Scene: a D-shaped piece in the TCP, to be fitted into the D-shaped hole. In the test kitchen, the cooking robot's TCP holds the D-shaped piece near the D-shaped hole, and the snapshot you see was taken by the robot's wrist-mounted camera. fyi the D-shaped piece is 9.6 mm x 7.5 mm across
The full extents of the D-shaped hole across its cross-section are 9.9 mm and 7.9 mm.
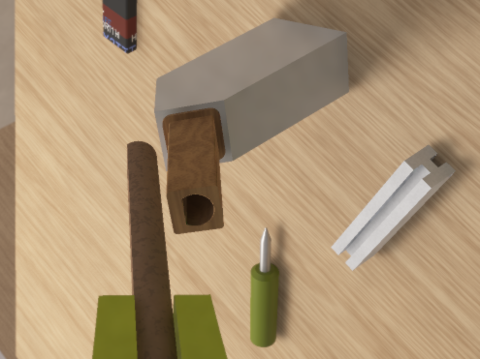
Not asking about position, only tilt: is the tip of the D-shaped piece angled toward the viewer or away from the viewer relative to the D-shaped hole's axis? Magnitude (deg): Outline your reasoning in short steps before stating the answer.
If it were straight, the D-shaped piece would be seen about 29° from end-on
It's seen about 30° from end-on
Its rear end leans 30 - 29 = 1° away from the viewer, so its tip points toward the viewer
Answer: toward, 1°
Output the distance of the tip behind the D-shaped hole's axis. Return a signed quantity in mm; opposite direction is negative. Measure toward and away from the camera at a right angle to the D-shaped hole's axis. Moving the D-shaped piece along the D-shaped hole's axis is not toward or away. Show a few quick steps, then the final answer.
Tip at (137, 157), D-shaped hole at (195, 210)
Gap along the axis ≈ 3.7 mm
Pushed straight in, it lands at (138, 150)
Its miss has a component of 59.0 px toward the viewer
Scale that way ≈ 3.29 px/mm
Offset = 59.0 / 3.29 = 17.9 mm
Answer: -17.9
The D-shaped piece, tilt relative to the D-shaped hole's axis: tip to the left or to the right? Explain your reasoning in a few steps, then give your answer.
Tip at (137, 157)
50 mm back along its center line: (145, 283)
If it were straight, that would be at (125, 278)
The difference has a component of 20.1 px to the right
At about 4.96 px/mm, that's 20.1 / 4.96 = 4.1 mm
Its rear end leans asin(4.1 / 50) = 5° that way, so its tip points to the left
Answer: left
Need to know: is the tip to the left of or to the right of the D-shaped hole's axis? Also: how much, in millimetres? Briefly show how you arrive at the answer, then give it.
Tip at (137, 157), D-shaped hole at (195, 210)
Gap along the axis ≈ 3.7 mm
Pushed straight in, it lands at (138, 150)
Its miss has a component of 58.9 px to the left
Scale that way ≈ 3.83 px/mm
Offset = 58.9 / 3.83 = 15.4 mm
Answer: left, 15.4 mm
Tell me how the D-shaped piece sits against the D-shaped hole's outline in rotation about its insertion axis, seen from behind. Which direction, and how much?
Clockwise, 12 degrees
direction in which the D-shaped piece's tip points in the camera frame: [0.01, -0.62, 0.78]
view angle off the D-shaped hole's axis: 33°
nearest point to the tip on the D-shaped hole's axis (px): (195, 218)
